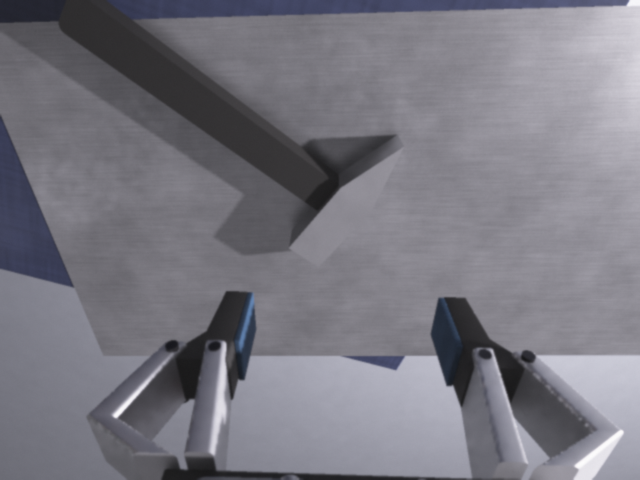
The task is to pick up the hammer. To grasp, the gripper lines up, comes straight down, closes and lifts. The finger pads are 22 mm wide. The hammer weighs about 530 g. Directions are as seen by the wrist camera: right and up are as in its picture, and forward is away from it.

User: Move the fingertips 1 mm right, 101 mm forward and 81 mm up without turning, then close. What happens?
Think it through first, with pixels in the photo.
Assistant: Open fingertips: (279, 169) and (392, 172)
Their height above the table: 7 mm
Way in: a finger hits the hammer at (276, 160).
Answer: A finger hits the hammer on the way in.

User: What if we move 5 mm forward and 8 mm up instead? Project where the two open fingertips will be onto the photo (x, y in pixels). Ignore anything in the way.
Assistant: (256, 291) and (430, 296)

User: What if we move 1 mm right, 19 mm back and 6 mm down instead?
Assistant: (249, 335) and (450, 341)
